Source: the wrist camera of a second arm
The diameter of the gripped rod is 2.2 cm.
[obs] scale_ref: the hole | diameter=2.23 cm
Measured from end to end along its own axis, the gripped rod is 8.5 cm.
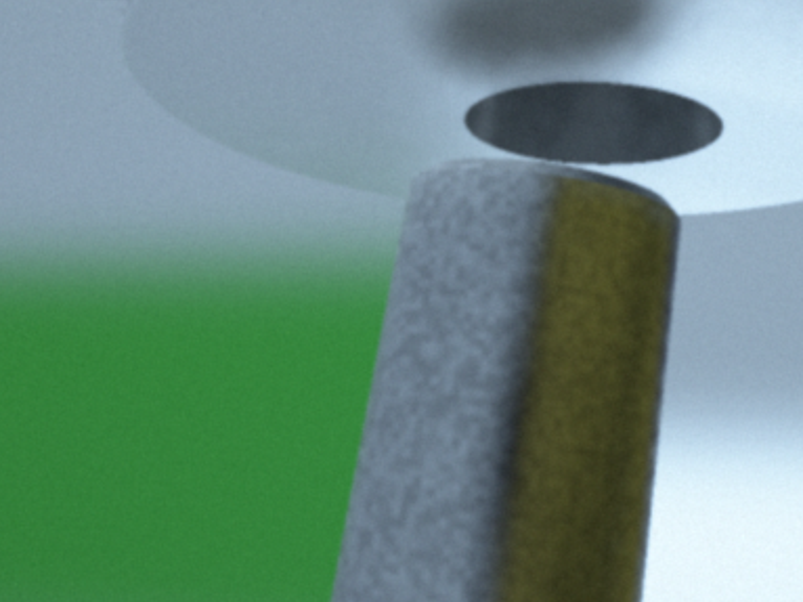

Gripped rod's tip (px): (547, 193)
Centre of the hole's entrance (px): (593, 128)
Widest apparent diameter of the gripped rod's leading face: 245 px
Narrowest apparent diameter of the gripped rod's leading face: 55 px
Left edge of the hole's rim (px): (464, 123)
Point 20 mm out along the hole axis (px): (586, 365)
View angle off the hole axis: 71°
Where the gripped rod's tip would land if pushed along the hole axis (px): (551, 113)
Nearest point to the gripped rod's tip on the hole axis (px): (591, 205)
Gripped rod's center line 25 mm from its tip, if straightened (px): (532, 527)
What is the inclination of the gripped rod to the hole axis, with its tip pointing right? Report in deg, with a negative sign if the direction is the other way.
+6
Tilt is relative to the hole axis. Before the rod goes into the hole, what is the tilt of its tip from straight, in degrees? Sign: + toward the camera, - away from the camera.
+2°
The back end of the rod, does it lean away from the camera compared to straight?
Yes
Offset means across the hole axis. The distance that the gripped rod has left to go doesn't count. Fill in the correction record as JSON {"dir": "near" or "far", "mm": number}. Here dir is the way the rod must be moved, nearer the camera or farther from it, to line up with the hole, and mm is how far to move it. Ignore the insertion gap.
{"dir": "far", "mm": 3.5}
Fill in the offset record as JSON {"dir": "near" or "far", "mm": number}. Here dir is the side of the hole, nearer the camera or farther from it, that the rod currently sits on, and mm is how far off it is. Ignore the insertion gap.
{"dir": "near", "mm": 3.5}
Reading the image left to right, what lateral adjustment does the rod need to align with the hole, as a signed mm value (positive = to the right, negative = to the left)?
+3.6 mm
